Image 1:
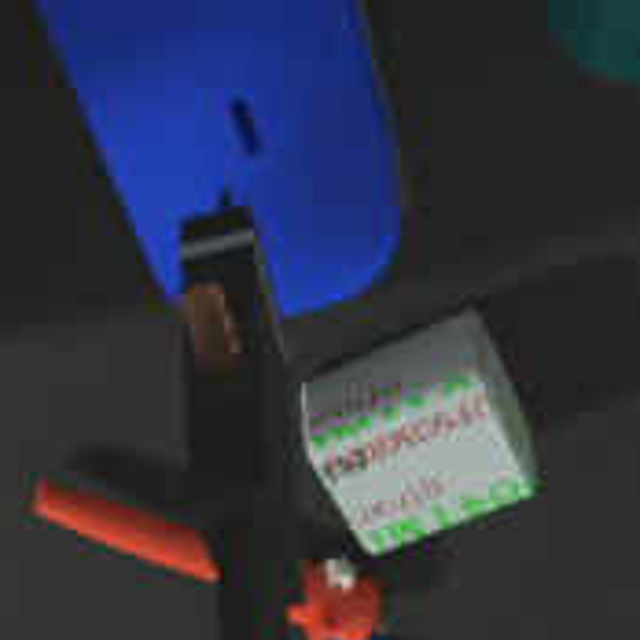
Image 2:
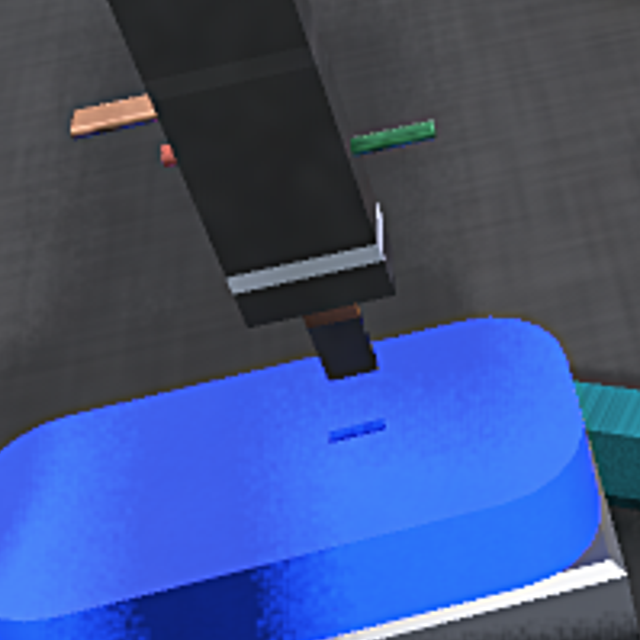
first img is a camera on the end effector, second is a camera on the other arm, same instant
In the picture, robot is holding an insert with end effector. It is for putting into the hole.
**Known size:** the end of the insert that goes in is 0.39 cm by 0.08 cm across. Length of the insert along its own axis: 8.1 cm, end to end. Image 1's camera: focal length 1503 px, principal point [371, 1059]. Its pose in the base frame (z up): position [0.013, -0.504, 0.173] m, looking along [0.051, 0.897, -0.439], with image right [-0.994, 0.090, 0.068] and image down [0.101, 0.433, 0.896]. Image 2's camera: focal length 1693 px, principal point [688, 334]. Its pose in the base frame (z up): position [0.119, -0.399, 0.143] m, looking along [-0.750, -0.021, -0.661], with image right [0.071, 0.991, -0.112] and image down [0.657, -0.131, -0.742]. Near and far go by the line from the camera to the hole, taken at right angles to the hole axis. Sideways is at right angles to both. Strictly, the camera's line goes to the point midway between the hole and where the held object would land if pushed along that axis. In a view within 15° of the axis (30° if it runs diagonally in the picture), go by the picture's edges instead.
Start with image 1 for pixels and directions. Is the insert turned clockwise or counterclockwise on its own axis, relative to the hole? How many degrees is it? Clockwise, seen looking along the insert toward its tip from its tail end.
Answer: Clockwise, 4°
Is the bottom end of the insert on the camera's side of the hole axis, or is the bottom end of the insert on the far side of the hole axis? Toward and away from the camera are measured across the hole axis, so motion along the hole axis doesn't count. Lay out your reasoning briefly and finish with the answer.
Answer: Image 1: tip at [230, 211], hole at [245, 127]
Image 2: tip at [353, 373], hole at [357, 430]
Let g be the gap along the axis, d the offset away from image 1's camera, and s the offset to the right in image 1
s ≈ -1.6 mm
In image 1 it looks 5.7 mm out along the axis: 0.53 g + 0.85 d + 0.01 s = 5.7
In image 2 it looks 4.2 mm out along the axis: 0.74 g - 0.27 d + 0.61 s = 4.2
Solving: g = 7.7 mm, d = 1.9 mm
Answer: Far side
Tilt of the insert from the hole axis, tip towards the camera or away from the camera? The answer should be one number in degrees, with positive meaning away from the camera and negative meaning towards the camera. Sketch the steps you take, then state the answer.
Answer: If it were straight, the insert would be seen about 34° from end-on
It's seen about 32° from end-on
Its tail end leans 34 - 32 = 2° towards the camera, so its tip points away from the camera
Answer: 2
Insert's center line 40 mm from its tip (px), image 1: [251, 574]
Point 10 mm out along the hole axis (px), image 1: [249, 207]
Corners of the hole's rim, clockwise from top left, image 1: [228, 102], [244, 97], [262, 150], [246, 155]
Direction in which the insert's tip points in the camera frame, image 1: [-0.08, -0.88, 0.47]
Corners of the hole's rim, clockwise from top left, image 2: [328, 431], [384, 418], [385, 429], [329, 443]
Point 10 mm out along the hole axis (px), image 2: [325, 337]
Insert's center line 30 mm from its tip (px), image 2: [223, 31]
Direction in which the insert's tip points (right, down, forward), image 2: [0.15, 0.75, 0.65]
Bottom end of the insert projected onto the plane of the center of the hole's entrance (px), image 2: [377, 443]
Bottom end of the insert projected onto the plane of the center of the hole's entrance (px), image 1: [227, 151]
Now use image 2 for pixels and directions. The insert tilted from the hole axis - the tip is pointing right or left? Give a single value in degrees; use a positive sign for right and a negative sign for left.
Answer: 2
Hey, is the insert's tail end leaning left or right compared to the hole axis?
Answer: Left
